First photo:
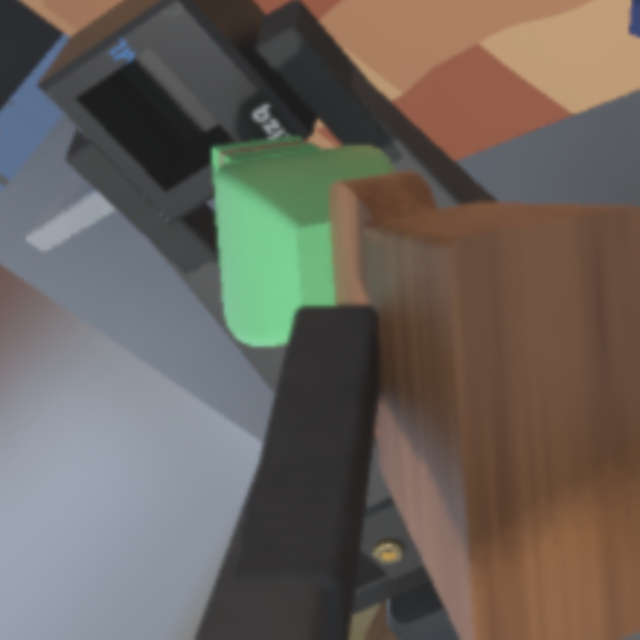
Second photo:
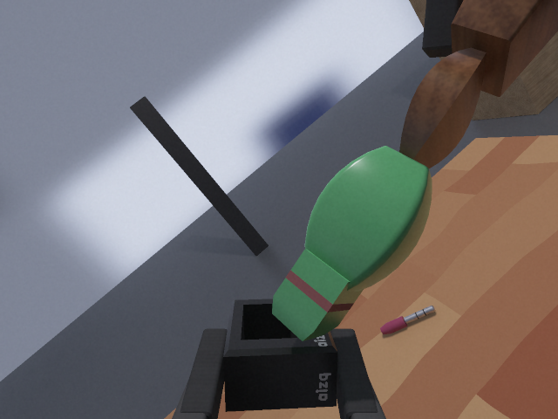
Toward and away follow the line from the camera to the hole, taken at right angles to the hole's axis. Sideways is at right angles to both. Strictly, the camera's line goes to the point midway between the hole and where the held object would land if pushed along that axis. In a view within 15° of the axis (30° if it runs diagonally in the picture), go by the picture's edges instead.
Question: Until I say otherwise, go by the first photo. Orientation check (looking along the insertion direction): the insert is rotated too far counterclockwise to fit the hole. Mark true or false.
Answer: False

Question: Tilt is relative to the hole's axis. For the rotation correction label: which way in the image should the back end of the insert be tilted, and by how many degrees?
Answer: Left, 14°

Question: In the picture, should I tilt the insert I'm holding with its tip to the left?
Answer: No

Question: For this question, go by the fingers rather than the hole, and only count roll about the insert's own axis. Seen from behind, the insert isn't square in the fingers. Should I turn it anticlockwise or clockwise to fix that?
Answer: clockwise

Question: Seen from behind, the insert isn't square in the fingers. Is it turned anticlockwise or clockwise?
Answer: anticlockwise

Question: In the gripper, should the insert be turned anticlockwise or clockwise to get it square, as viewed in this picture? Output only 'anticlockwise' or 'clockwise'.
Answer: clockwise

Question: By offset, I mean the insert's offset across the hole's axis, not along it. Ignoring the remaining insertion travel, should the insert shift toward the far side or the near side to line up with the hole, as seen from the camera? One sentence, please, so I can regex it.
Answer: It should shift toward the near side.

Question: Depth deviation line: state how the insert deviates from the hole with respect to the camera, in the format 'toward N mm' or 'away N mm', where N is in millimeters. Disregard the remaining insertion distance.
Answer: away 2 mm

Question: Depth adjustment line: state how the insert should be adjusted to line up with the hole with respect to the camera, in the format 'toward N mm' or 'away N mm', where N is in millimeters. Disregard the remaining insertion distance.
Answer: toward 2 mm

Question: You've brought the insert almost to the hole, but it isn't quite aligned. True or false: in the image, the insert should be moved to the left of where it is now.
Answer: True

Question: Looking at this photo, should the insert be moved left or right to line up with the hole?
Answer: It should be moved left.

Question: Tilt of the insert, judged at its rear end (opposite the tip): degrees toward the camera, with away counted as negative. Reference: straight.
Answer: 32°
